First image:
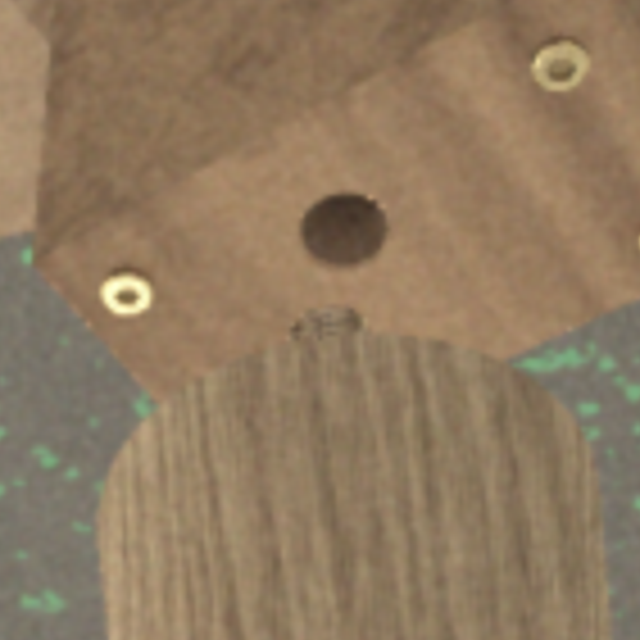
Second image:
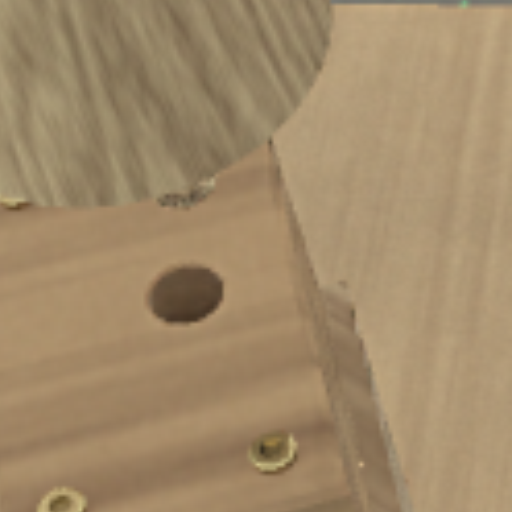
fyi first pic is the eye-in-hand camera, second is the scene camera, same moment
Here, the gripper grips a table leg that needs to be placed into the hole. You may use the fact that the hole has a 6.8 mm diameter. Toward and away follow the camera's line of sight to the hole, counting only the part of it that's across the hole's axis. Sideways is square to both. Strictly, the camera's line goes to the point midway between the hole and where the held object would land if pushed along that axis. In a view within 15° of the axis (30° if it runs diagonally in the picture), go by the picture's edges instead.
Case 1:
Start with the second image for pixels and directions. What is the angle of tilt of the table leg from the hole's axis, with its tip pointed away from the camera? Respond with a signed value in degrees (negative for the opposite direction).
2
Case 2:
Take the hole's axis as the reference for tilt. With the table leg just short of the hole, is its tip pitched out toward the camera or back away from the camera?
Back away from the camera
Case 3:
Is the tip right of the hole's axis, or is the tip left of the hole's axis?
Right
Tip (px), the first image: (329,334)
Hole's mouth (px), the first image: (344,232)
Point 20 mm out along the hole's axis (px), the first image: (350,416)
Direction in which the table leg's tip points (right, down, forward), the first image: [-0.02, -0.82, 0.57]
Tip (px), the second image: (183,183)
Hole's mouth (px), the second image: (185,292)
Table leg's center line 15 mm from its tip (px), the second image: (136,72)
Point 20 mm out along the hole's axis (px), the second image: (129,150)
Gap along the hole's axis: 0.015 m
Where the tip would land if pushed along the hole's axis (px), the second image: (221,286)
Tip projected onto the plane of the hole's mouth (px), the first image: (326,201)
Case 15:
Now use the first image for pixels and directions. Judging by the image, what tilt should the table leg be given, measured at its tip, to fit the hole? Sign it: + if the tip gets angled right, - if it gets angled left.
3°
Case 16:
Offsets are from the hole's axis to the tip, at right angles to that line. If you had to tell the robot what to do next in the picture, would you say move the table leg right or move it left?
I'd say move it right.
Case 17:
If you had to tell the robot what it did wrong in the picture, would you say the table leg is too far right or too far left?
I'd say it's too far left.
